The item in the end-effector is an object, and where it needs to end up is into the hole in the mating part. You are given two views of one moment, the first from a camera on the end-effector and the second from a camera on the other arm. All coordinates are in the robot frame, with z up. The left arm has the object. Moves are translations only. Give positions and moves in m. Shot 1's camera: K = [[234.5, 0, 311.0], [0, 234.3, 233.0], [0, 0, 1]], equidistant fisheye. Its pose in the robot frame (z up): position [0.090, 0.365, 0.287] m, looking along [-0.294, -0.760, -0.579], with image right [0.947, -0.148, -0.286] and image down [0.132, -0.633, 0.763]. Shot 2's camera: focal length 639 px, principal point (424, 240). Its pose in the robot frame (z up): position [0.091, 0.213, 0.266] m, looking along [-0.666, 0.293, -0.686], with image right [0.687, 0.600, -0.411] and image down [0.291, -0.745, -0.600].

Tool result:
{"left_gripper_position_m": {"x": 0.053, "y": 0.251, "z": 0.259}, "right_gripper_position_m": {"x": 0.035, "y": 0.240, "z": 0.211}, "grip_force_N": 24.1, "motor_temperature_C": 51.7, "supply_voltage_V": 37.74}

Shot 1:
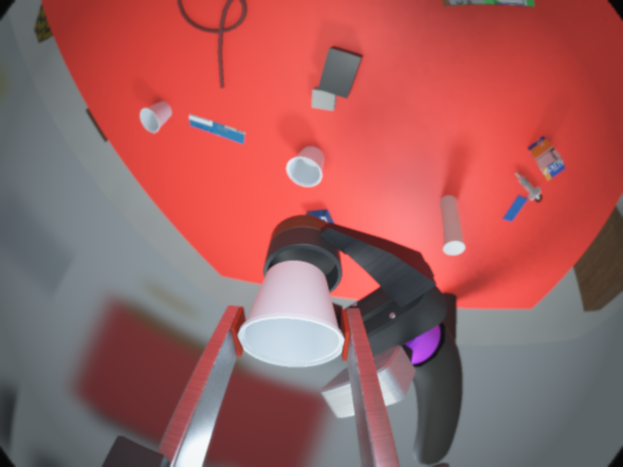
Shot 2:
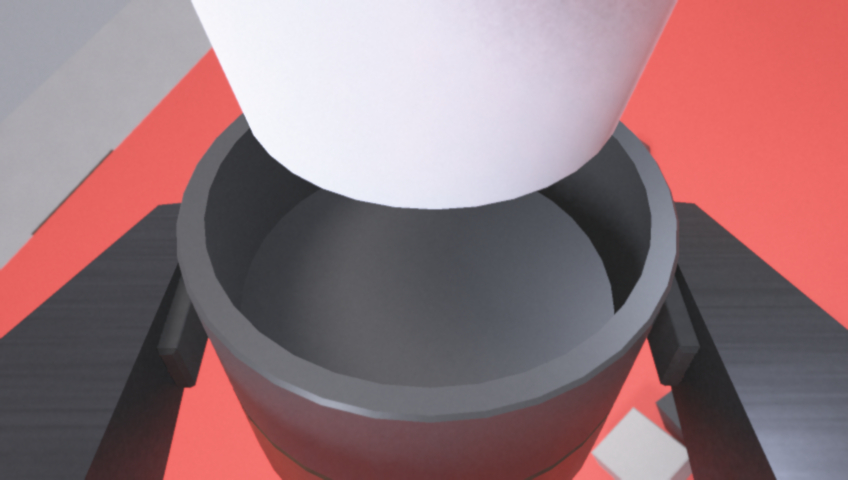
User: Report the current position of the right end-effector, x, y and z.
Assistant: {"x": 0.035, "y": 0.240, "z": 0.211}
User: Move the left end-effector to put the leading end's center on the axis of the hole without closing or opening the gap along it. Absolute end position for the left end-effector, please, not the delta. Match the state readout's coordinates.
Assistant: {"x": 0.056, "y": 0.247, "z": 0.259}
